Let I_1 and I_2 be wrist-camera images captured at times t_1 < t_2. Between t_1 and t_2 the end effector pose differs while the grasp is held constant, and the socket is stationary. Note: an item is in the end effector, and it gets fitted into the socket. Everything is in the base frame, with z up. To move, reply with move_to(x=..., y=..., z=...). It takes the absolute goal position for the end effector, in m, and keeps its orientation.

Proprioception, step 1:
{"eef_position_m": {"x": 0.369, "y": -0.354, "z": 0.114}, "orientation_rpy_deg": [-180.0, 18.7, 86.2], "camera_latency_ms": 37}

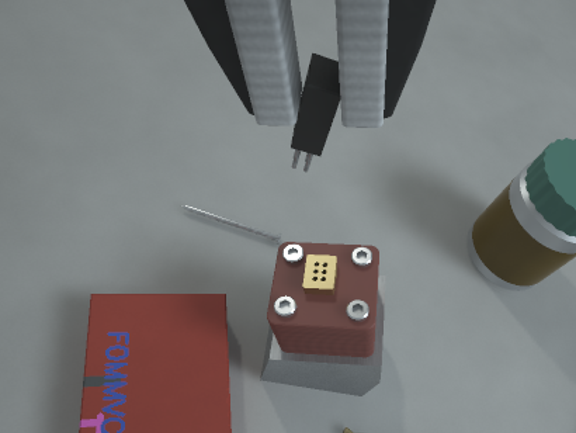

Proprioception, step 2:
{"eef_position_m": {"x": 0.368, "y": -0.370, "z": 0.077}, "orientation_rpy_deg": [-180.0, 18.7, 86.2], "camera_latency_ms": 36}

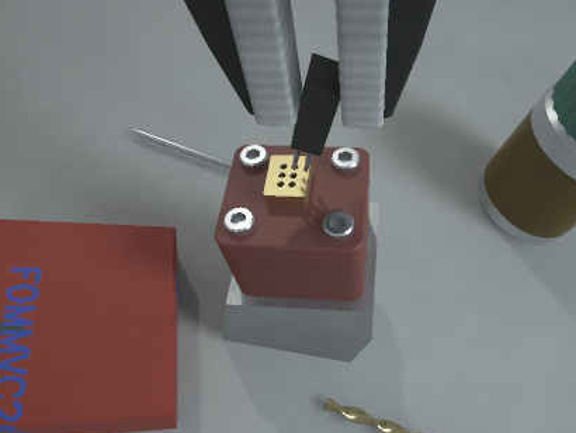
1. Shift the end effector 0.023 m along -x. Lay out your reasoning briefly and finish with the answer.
Now at {"x": 0.368, "y": -0.370, "z": 0.077}
Move by {"x": -0.023, "y": 0.000, "z": 0.000}
x: 0.368 - 0.023 = 0.345
y: -0.370 + 0.000 = -0.370
z: 0.077 + 0.000 = 0.077
Final answer: move_to(x=0.345, y=-0.370, z=0.077)
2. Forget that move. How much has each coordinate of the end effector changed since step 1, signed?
{"x": -0.001, "y": -0.016, "z": -0.037}
